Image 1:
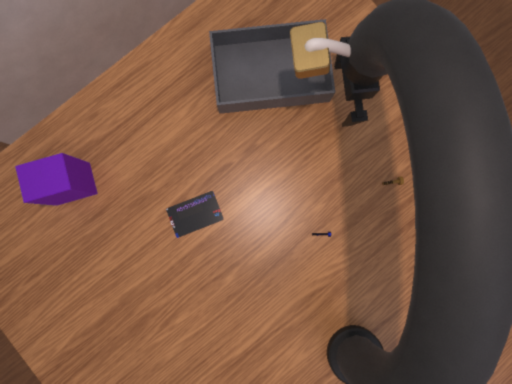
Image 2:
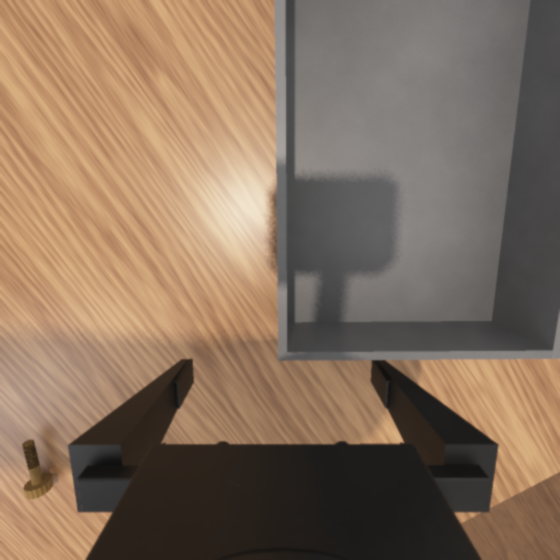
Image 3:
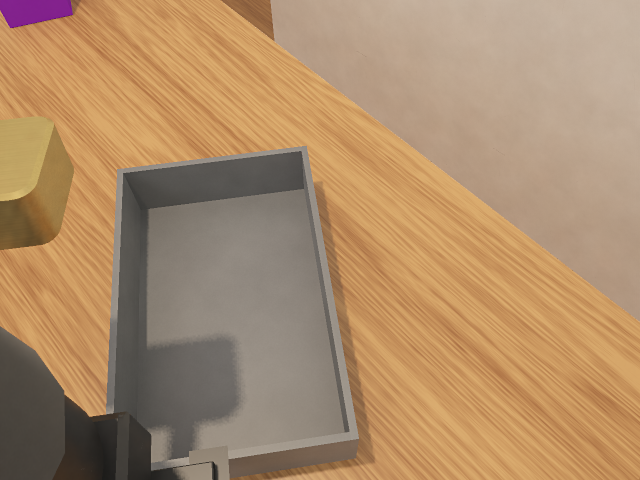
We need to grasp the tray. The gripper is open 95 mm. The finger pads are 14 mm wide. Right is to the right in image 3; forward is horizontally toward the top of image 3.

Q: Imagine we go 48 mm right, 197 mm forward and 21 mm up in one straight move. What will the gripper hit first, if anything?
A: The tray
